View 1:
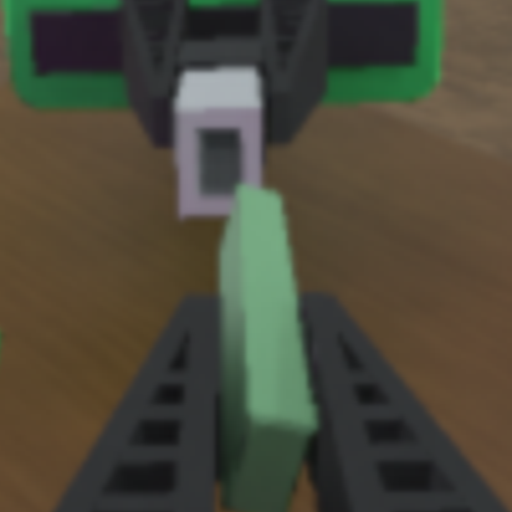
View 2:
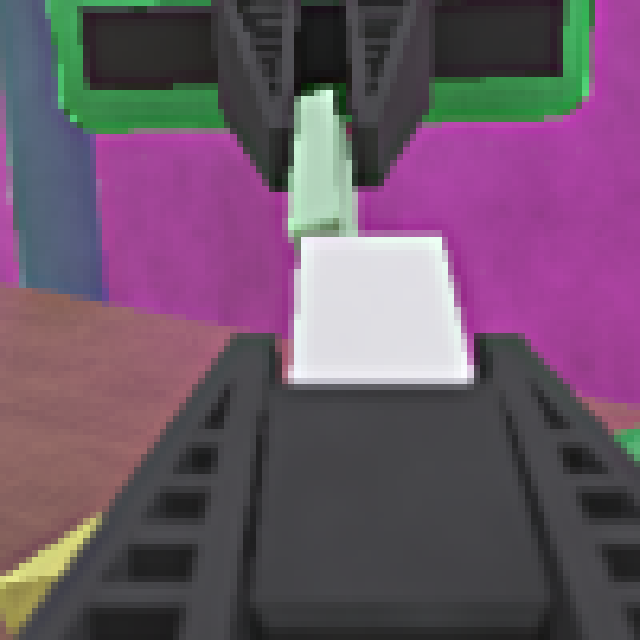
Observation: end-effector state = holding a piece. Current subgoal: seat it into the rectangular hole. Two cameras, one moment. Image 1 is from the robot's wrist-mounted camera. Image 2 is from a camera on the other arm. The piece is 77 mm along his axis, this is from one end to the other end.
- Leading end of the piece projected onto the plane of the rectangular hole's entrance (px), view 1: (247, 176)
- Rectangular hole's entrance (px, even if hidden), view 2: (370, 322)
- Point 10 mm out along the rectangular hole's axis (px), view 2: (368, 290)
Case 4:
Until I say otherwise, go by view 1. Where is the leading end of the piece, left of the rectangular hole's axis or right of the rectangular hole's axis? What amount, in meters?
0.005 m right
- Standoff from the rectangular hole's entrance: 0.027 m
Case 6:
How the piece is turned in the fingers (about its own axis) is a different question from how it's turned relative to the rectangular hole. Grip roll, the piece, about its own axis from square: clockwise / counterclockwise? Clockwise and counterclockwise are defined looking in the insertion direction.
Clockwise
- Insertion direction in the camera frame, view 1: [-0.02, -0.39, 0.92]
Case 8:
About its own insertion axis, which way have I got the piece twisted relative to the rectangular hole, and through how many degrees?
Clockwise, through 16.3 degrees.
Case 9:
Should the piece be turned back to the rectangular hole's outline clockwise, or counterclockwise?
counterclockwise
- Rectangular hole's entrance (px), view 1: (219, 162)
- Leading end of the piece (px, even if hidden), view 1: (249, 220)
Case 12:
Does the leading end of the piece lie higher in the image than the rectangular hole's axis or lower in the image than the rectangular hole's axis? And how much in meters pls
0.002 m lower
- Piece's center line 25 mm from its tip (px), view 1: (253, 277)
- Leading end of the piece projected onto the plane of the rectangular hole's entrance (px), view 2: (324, 345)
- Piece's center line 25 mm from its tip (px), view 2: (325, 206)
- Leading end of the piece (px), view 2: (325, 262)
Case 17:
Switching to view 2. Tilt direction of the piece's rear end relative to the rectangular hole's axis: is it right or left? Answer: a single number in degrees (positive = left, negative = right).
0.5
